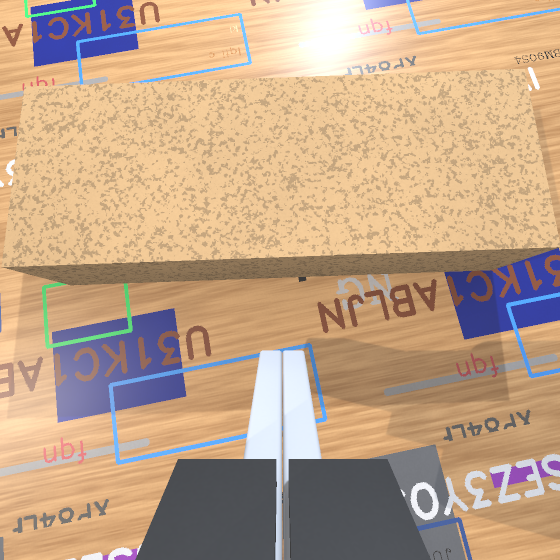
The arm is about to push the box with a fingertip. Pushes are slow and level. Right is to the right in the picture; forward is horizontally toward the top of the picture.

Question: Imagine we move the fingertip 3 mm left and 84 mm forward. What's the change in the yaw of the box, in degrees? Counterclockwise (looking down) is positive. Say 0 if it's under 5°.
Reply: 0

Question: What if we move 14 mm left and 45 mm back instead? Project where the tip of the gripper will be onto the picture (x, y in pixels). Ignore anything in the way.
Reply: (242, 506)

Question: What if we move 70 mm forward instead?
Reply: (282, 204)
